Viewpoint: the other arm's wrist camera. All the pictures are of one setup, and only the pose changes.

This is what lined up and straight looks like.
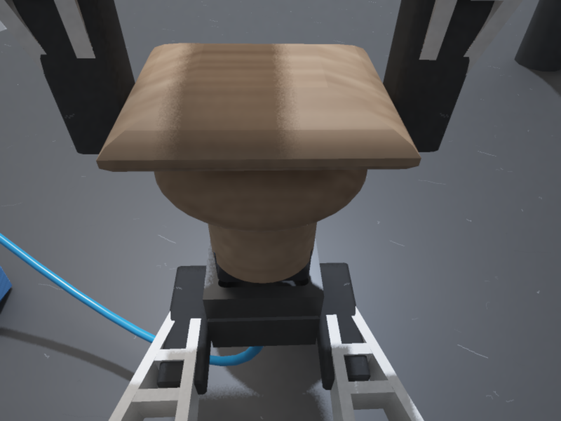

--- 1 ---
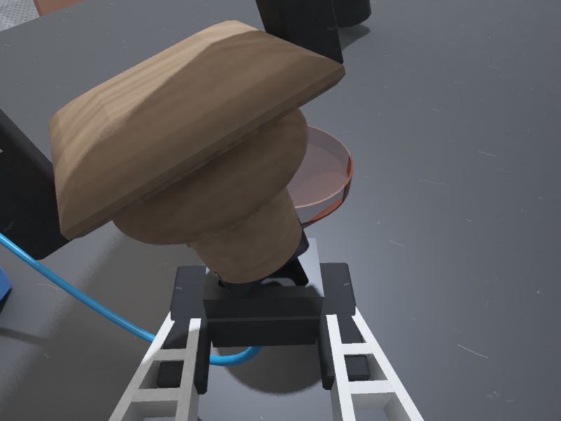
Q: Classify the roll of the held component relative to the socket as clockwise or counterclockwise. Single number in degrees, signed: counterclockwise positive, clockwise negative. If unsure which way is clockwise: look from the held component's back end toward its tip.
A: 27
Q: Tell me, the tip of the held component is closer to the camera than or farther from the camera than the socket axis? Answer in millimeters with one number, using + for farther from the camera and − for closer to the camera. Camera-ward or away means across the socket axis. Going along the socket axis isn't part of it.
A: -0.1
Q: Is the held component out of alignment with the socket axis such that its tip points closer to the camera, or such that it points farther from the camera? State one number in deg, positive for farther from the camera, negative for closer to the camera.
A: 1
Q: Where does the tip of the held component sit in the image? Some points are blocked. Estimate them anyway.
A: (263, 258)

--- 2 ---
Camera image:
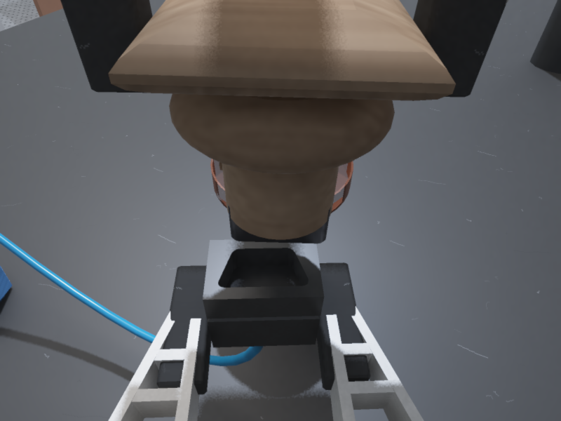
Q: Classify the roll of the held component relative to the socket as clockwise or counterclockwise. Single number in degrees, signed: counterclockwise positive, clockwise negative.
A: -4
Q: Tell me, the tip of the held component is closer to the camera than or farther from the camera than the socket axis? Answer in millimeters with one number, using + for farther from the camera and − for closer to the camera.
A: 4.0
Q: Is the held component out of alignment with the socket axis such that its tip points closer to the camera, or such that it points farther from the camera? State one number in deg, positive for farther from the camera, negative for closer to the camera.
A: 0
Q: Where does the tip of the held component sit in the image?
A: (278, 224)

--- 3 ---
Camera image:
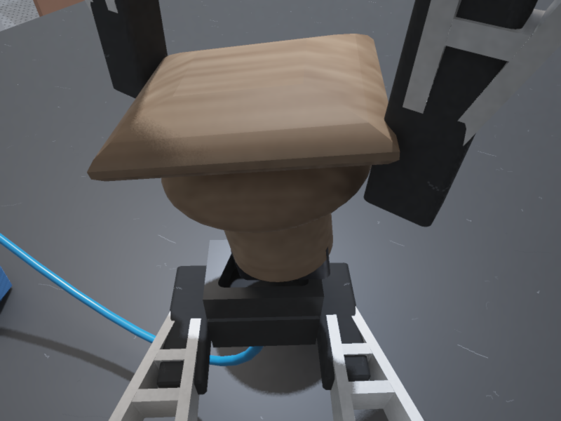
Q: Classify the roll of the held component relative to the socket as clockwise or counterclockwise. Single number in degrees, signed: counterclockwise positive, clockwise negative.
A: -7
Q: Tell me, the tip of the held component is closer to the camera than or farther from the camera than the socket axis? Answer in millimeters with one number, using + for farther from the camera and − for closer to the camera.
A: 0.4
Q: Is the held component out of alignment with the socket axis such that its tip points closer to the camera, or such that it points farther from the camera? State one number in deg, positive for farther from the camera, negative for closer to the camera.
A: 1
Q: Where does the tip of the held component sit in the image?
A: (286, 260)
